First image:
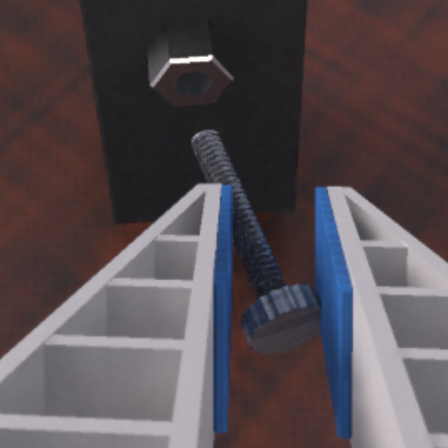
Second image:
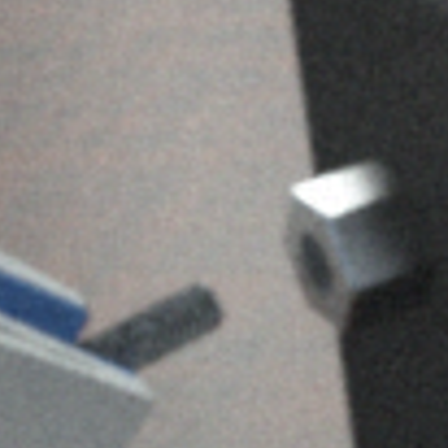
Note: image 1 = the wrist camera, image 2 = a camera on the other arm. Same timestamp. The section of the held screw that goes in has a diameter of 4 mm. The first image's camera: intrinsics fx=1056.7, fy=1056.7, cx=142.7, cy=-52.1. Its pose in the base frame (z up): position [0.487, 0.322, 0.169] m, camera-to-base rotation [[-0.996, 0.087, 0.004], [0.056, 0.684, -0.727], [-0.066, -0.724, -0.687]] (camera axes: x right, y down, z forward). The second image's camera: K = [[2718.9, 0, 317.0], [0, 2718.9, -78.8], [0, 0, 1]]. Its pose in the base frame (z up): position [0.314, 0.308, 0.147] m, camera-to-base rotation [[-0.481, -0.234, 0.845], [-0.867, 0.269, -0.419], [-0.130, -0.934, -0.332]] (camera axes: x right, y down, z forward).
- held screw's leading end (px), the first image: (204, 138)
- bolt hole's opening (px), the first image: (192, 83)
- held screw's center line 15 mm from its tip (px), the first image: (246, 234)
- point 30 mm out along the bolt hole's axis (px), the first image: (215, 282)
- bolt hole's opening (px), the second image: (315, 264)
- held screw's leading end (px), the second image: (207, 304)
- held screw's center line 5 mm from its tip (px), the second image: (156, 332)
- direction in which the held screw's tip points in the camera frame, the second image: [0.72, -0.32, 0.61]
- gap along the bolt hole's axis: 9.6 mm
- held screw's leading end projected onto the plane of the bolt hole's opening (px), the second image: (320, 262)
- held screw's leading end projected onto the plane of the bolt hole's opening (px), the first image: (197, 81)

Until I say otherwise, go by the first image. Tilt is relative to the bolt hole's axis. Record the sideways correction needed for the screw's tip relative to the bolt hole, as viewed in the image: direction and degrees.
Right, 14°

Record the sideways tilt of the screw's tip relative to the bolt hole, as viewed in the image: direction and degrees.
Left, 14°

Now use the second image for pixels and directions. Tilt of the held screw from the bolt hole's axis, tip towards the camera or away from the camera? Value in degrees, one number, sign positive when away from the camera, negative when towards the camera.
12

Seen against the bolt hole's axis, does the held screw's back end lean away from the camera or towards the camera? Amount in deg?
12° towards
